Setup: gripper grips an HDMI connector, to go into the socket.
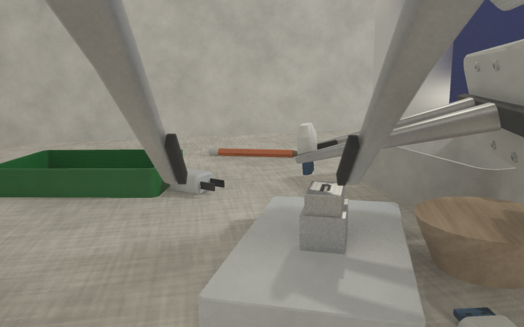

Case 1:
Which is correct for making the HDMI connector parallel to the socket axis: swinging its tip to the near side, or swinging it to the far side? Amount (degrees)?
0.5° to the far side
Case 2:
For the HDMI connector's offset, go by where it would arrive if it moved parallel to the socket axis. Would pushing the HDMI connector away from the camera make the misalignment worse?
Yes
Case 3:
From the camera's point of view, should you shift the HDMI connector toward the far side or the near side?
The near side
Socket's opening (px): (325, 187)
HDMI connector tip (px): (308, 172)
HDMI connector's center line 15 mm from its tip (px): (307, 145)
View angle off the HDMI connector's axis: 77.2°
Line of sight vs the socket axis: 74.5°
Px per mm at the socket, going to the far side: 0.5
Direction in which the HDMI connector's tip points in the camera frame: [0.08, 0.98, 0.19]
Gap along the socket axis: 2.1 mm
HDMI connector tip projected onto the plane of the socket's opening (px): (308, 175)
